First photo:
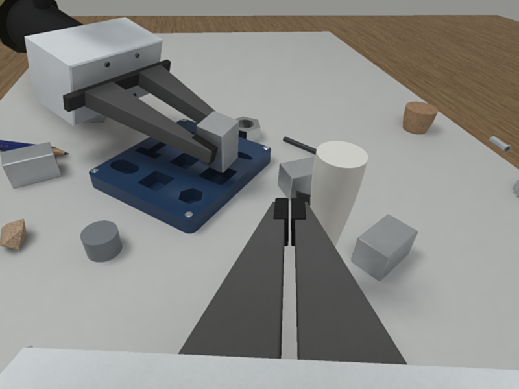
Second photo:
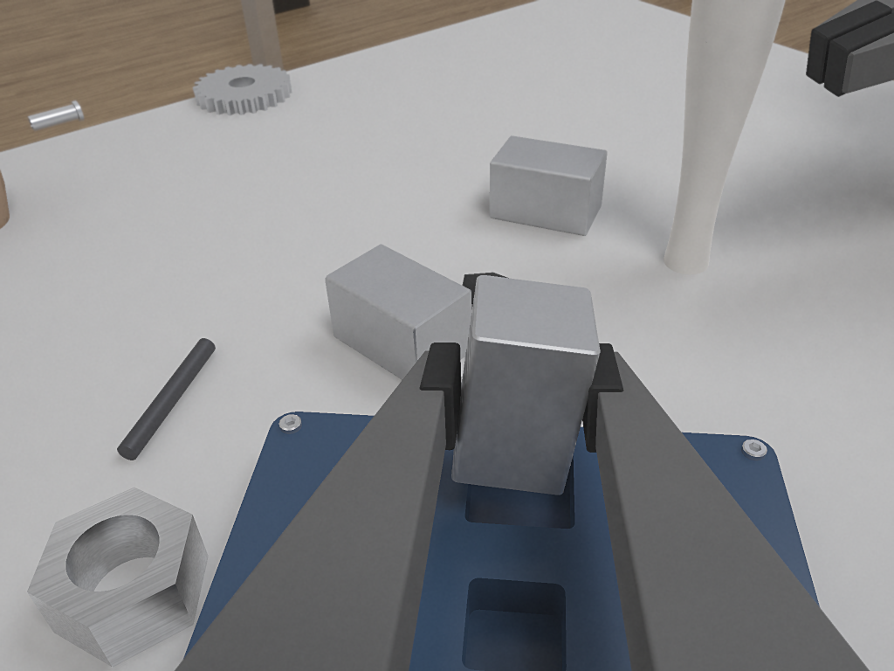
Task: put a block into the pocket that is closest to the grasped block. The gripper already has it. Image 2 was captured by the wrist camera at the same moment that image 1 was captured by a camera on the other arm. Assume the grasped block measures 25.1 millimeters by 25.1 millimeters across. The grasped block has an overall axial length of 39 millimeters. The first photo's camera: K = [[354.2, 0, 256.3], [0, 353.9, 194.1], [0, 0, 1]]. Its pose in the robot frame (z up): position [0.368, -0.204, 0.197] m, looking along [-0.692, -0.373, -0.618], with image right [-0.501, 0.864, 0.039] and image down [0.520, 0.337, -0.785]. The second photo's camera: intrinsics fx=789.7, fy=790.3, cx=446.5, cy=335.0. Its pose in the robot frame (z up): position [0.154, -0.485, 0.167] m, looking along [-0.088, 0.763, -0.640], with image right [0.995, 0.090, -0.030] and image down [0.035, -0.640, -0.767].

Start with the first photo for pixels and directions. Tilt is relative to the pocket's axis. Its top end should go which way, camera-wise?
Away from the camera.

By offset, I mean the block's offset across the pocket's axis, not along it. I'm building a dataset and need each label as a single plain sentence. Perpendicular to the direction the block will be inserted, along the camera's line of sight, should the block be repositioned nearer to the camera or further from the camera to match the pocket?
It should be repositioned nearer to the camera.

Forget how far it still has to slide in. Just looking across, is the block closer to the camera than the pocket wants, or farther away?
farther away

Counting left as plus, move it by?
1.0 mm

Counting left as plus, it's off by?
-1.0 mm

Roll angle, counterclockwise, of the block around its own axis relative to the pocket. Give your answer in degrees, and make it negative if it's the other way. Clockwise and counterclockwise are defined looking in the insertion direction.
1.7

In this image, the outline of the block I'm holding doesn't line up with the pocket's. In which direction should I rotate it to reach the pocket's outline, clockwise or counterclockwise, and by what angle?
Clockwise, 1.7°.
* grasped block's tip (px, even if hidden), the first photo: x=218, y=159
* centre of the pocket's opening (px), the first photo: x=218, y=173
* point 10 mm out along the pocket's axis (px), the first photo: x=217, y=164
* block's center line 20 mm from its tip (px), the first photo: x=218, y=141
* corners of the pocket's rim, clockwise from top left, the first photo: x=197, y=175, x=214, y=162, x=238, y=171, x=221, y=185
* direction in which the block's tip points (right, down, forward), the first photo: [-0.07, 0.68, 0.73]
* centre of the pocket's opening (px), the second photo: x=521, y=482
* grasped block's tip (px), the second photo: x=507, y=451
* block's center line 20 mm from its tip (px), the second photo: x=520, y=384
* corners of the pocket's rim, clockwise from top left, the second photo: x=472, y=440, x=573, y=446, x=575, y=529, x=464, y=521
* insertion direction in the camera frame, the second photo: [0.03, 0.77, 0.64]
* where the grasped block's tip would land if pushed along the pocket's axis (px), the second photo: x=506, y=485
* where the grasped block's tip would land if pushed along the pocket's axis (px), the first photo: x=219, y=171

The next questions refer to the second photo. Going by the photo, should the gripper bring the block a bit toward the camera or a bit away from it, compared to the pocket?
A bit away from the camera, 1.4 mm.
